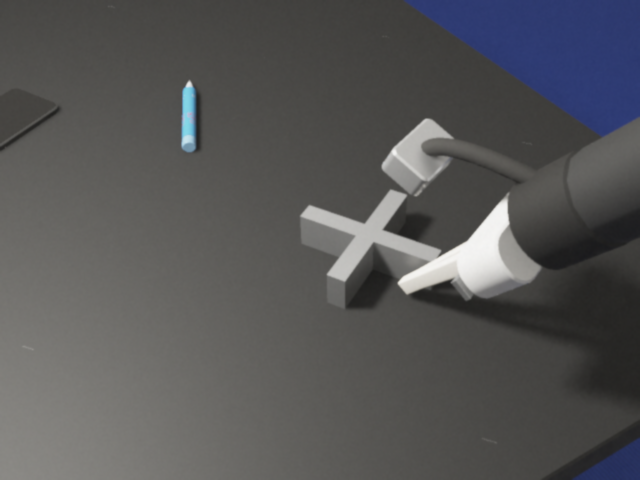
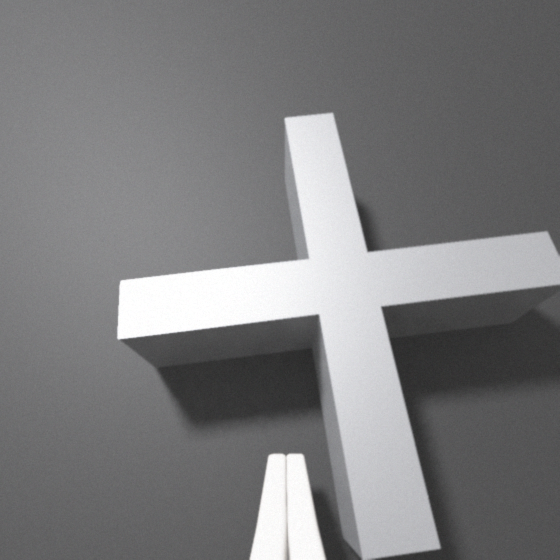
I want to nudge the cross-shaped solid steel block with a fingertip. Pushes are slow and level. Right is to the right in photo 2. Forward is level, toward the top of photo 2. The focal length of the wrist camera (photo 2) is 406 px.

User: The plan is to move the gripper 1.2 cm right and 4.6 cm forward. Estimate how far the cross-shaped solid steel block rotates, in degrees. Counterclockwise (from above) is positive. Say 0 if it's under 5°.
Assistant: 0

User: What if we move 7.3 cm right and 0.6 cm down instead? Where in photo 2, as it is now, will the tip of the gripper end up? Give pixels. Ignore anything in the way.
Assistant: (527, 474)
